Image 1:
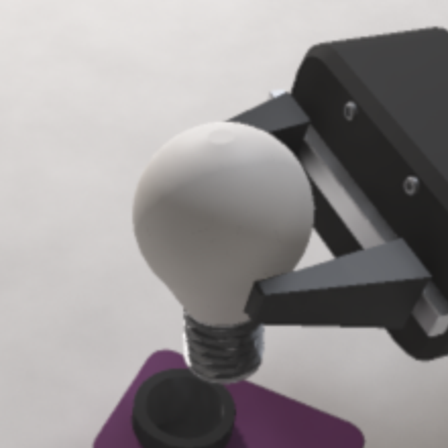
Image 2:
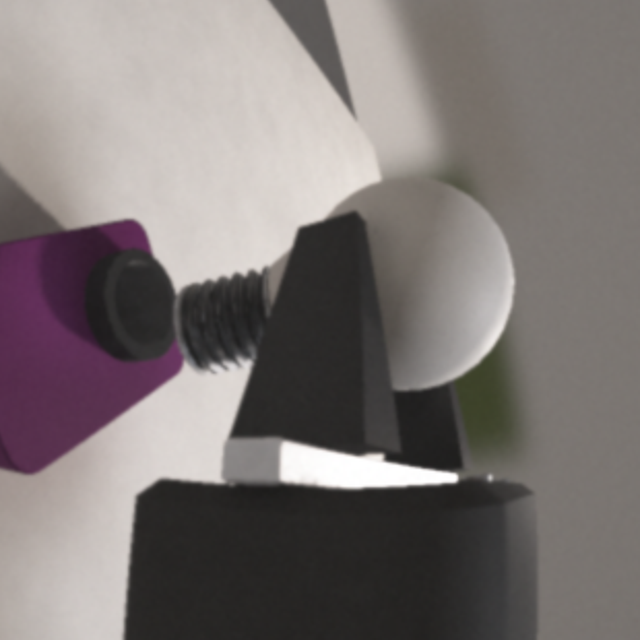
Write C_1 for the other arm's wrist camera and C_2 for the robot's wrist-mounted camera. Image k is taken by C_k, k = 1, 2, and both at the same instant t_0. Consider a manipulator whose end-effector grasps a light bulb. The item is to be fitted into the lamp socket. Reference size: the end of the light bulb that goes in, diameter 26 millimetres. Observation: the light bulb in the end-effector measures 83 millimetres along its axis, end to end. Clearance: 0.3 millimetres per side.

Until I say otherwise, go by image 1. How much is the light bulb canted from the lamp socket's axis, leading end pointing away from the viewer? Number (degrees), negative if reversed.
-4
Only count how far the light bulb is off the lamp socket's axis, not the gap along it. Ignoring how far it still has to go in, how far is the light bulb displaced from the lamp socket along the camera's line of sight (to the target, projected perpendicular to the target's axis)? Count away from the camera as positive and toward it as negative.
+6.6 mm
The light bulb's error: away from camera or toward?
Away from the camera.
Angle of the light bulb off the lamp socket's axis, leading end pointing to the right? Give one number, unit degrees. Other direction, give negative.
+8
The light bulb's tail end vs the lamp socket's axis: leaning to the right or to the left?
Left
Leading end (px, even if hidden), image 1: (224, 357)
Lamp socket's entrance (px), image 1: (184, 406)
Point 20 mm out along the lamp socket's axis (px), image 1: (191, 368)
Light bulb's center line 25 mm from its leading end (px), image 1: (223, 299)
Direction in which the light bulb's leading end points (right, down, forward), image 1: [0.08, 0.74, 0.66]
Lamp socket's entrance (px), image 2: (145, 303)
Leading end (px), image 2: (195, 330)
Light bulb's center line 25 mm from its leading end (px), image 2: (282, 312)
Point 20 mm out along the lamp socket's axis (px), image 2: (198, 292)
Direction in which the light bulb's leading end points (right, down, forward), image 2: [-0.95, 0.25, 0.19]
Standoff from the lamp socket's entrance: 20.5 mm
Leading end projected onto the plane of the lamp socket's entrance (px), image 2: (139, 339)
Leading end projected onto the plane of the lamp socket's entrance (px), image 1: (216, 397)
